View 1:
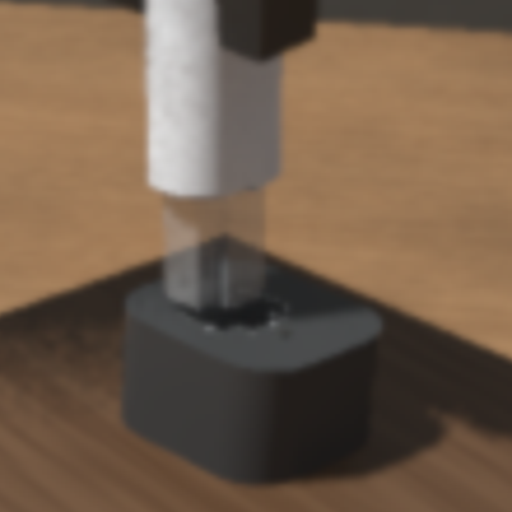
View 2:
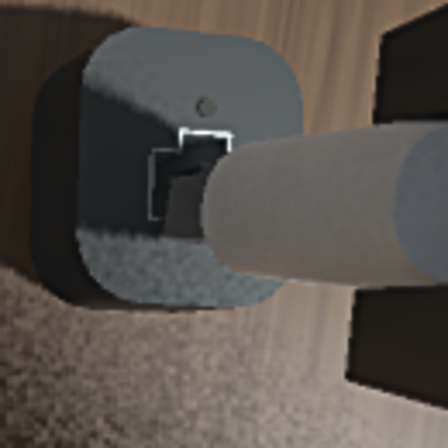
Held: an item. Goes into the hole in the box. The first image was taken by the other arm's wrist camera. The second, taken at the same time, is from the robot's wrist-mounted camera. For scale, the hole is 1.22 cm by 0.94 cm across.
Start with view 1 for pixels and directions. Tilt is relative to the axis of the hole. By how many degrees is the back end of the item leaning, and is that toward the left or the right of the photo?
4°, toward the left.
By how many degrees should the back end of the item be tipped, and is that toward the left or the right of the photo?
4°, toward the right.
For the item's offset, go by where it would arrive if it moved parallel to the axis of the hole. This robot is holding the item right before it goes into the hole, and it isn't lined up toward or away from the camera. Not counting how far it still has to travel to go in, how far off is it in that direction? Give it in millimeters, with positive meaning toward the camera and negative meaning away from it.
-2 mm
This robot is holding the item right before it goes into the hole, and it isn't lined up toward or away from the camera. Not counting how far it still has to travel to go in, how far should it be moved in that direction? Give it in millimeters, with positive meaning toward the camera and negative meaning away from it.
+2 mm
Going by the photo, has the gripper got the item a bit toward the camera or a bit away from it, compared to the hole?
A bit away from the camera, 2 mm.
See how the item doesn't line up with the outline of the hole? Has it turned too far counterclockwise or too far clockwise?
clockwise
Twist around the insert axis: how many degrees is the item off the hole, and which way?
4°, clockwise
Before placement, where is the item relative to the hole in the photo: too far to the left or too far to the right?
It's too far to the left.
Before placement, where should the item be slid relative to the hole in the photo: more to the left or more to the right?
It should be slid more to the right.
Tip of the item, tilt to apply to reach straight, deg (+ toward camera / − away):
-4°
